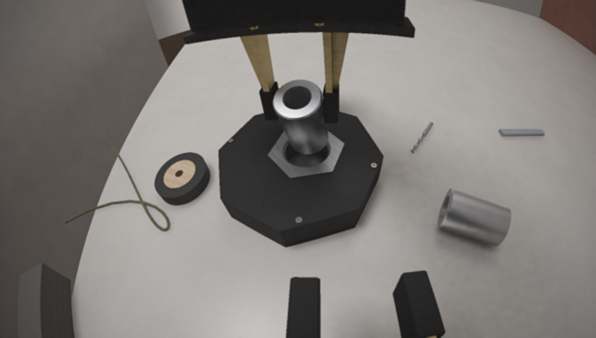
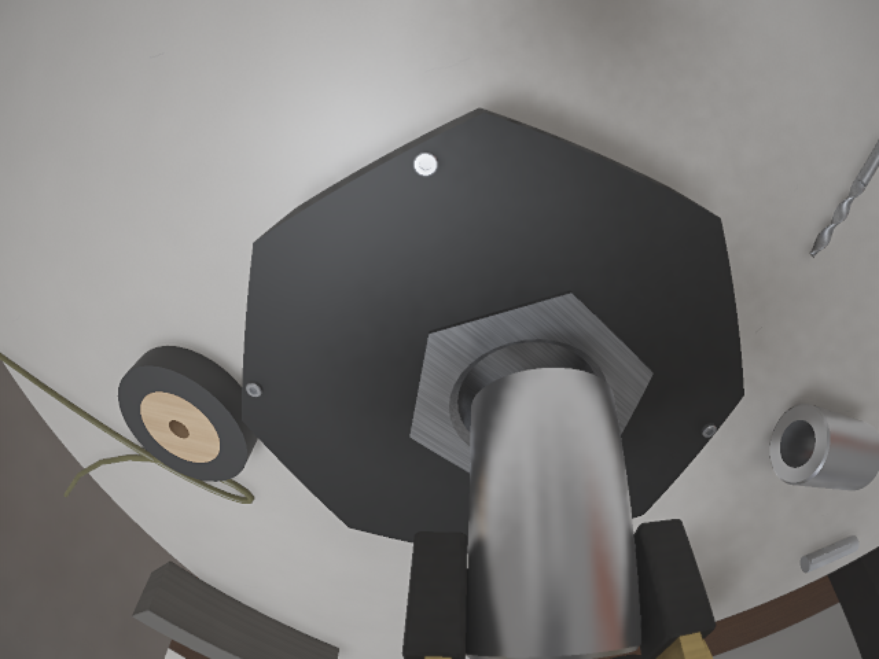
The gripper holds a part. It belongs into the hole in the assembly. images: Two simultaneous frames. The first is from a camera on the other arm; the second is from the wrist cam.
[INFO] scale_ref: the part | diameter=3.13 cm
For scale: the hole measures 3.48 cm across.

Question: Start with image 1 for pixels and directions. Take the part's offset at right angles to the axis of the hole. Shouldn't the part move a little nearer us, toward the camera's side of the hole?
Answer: Yes

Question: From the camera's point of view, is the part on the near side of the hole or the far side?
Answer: The far side.

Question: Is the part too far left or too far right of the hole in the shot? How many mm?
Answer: Right, 3 mm

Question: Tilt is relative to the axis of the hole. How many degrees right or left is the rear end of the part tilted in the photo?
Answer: 6° left.

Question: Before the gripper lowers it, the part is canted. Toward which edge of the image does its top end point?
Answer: Left

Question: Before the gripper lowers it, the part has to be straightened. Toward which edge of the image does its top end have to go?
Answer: Right

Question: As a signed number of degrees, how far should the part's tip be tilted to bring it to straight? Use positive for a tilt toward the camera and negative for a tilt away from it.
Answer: +20°
